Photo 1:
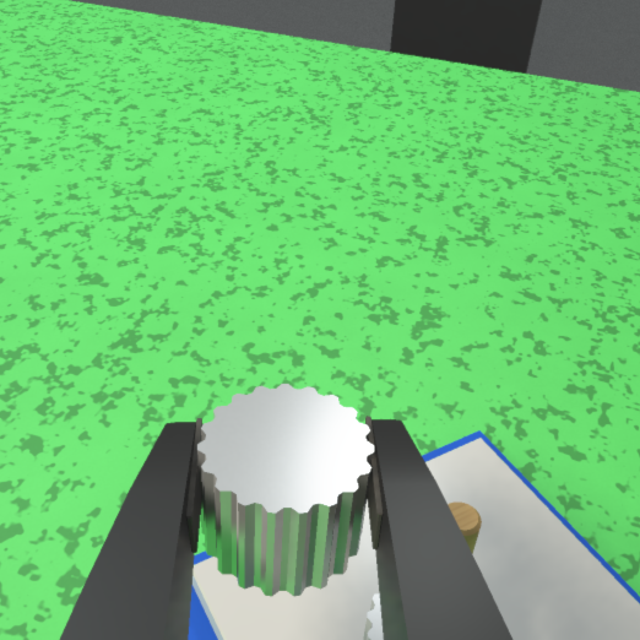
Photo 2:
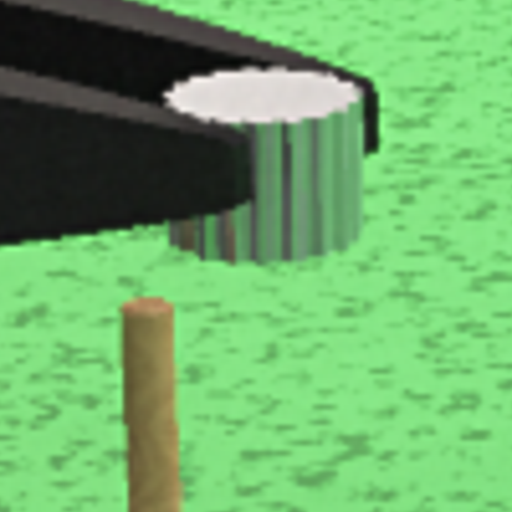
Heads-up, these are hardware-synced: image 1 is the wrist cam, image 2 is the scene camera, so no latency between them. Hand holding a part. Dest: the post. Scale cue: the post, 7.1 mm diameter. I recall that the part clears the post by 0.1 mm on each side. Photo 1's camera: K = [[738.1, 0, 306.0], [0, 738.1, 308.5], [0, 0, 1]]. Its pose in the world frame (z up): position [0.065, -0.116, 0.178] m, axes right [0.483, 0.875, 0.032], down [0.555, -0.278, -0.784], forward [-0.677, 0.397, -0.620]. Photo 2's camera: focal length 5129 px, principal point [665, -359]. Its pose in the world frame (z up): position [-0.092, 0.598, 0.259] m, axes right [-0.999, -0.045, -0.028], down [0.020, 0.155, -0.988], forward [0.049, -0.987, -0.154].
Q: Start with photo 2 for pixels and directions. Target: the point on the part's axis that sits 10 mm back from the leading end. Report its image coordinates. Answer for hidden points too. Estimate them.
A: [263, 164]
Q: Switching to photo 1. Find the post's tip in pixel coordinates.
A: [461, 516]
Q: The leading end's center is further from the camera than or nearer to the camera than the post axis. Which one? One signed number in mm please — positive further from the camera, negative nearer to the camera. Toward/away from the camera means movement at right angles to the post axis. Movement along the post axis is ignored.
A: -9.1
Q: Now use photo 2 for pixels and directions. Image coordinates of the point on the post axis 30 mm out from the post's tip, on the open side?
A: [135, 80]
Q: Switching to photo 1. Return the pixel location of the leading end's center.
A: [282, 525]
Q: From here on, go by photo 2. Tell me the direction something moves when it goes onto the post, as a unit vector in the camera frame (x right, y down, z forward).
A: [0.03, 0.99, 0.15]
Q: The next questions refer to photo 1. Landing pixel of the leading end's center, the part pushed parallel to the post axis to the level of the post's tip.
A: [282, 528]
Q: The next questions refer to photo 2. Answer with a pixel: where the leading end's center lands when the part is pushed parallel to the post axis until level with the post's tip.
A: [265, 242]
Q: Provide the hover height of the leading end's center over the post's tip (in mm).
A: 1.0
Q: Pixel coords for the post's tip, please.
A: [145, 302]
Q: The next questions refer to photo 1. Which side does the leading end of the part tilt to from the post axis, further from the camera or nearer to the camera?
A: Nearer
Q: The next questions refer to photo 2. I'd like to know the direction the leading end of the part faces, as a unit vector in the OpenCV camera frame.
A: [0.00, 0.98, 0.19]
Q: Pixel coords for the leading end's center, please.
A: [264, 235]
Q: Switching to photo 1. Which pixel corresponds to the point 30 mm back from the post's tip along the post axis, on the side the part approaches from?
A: [494, 393]
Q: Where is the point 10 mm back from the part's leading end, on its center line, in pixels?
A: [284, 485]
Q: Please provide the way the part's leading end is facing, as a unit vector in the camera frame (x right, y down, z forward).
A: [-0.05, 0.81, 0.58]
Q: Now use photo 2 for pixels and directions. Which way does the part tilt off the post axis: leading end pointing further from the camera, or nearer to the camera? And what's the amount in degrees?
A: 2° further
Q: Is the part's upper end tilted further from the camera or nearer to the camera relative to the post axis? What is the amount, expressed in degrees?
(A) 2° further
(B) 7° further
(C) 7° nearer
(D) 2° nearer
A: D
